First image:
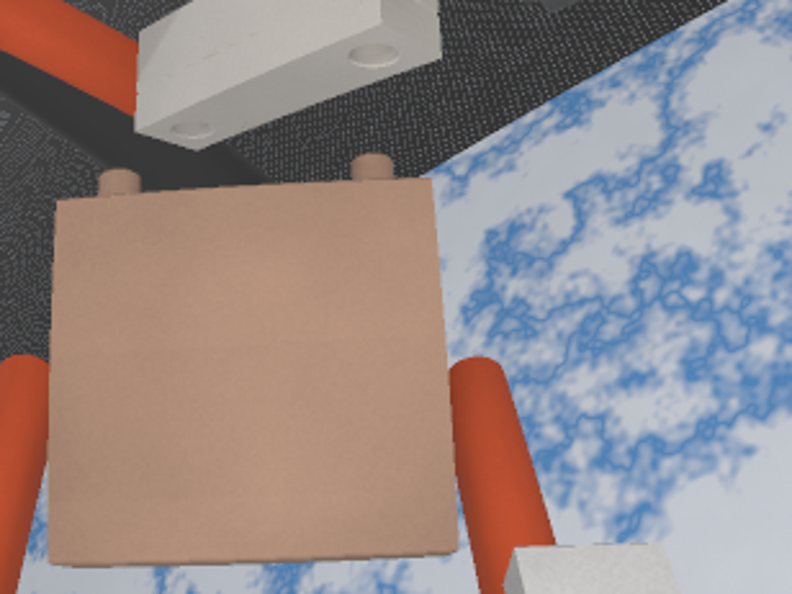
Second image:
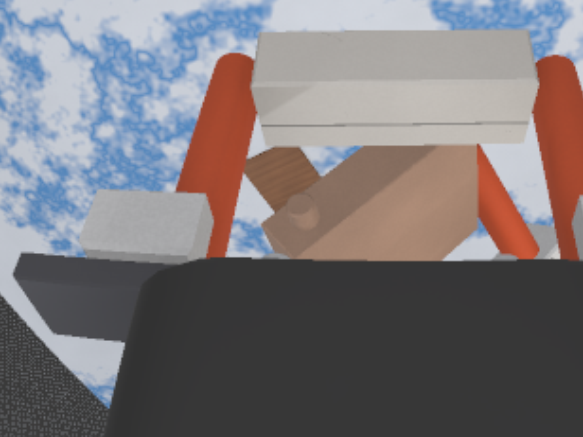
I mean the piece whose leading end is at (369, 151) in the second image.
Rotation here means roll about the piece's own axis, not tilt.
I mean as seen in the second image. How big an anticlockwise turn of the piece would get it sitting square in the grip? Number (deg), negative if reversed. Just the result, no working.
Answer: 4.8
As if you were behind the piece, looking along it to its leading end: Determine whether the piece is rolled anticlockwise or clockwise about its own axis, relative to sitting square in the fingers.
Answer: Anticlockwise
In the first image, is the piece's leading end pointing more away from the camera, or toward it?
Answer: Away
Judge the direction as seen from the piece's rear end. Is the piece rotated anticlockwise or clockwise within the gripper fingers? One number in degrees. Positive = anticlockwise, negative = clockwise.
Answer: 4.8
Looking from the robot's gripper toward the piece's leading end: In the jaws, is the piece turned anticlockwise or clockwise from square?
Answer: Anticlockwise
